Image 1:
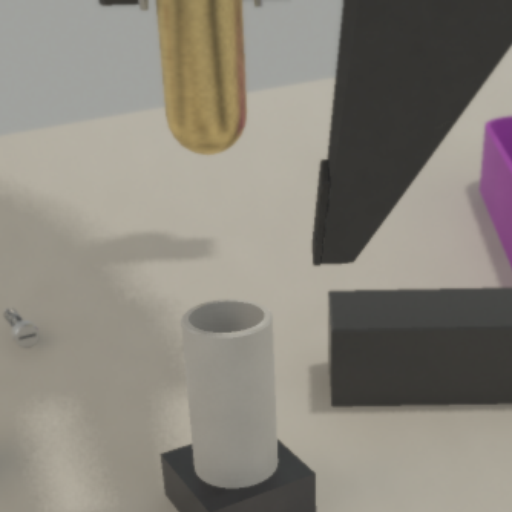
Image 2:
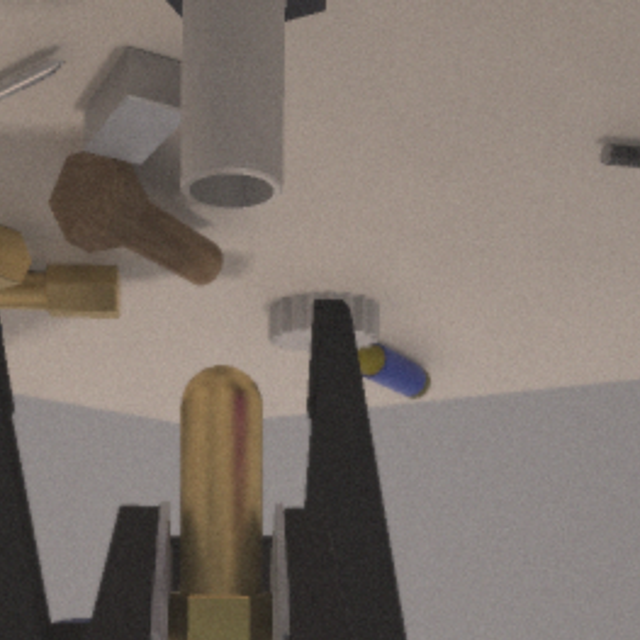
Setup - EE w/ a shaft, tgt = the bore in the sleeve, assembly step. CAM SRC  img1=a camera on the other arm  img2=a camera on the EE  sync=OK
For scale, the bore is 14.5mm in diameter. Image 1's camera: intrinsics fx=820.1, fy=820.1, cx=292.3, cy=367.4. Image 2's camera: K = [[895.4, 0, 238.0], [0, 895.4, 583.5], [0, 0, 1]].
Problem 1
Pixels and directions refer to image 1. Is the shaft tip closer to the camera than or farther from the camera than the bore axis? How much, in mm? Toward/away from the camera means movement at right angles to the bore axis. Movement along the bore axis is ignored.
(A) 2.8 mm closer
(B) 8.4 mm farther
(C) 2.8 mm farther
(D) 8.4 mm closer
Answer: C
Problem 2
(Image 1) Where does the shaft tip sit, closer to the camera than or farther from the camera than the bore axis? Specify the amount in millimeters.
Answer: farther, 2.8 mm
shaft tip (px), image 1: (209, 153)
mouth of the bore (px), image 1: (226, 316)
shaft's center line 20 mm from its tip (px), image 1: (201, 30)
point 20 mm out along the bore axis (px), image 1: (220, 214)
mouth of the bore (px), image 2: (231, 191)
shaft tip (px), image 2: (222, 366)
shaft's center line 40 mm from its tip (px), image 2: (220, 603)
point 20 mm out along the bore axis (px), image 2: (230, 309)
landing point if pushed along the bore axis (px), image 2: (224, 184)
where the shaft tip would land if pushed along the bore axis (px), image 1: (220, 310)
